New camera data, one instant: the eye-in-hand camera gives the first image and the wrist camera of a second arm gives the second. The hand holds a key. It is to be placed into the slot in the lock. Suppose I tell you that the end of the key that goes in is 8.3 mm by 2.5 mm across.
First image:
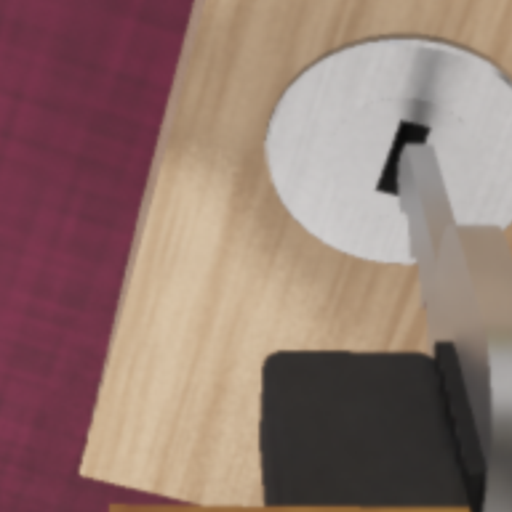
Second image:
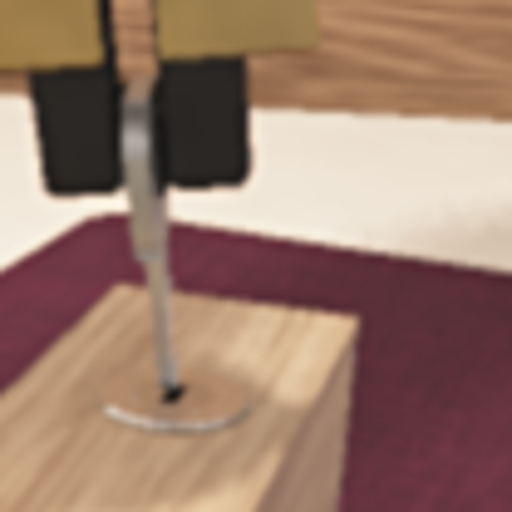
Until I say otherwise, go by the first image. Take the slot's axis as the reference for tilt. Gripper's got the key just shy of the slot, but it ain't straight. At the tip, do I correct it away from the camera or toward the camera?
Toward
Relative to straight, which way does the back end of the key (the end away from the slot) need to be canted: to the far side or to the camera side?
Far side
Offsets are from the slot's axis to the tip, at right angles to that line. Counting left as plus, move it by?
0.9 mm
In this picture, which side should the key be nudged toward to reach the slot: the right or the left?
It should be nudged toward the left.
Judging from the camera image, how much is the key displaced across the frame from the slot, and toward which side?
0.9 mm toward the right
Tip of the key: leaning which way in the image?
Left
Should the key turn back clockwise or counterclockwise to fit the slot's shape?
clockwise
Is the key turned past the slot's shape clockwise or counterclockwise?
counterclockwise
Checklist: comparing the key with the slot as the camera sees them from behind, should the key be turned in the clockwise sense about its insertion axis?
Yes
